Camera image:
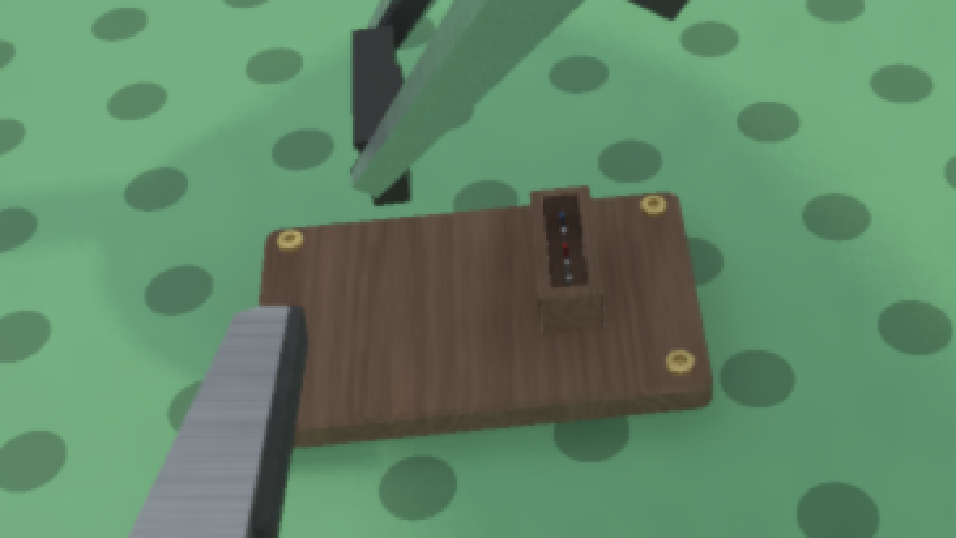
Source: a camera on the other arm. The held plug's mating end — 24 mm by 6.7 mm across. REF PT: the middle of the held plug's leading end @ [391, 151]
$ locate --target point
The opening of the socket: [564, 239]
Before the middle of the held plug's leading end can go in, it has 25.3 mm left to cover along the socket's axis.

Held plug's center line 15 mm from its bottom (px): [376, 95]
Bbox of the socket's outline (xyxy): [542, 193, 588, 288]
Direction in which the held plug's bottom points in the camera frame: [0.09, 0.66, 0.75]
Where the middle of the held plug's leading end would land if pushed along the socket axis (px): [409, 253]
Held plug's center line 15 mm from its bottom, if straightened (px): [379, 85]
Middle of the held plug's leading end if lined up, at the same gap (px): [555, 137]
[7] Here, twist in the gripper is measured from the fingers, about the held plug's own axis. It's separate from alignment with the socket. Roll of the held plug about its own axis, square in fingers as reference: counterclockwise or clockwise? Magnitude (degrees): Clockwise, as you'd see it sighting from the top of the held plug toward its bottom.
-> 0 degrees
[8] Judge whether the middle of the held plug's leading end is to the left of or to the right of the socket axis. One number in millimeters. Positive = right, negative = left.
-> -28.9
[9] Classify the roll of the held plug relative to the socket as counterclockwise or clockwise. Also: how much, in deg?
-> Counterclockwise, 1 degree
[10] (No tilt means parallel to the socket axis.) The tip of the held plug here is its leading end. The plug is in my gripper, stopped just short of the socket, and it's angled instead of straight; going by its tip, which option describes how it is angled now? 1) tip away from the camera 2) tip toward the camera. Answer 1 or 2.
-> 1
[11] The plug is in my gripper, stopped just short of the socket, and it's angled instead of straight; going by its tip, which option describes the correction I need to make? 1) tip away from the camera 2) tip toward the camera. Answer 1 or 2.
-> 2
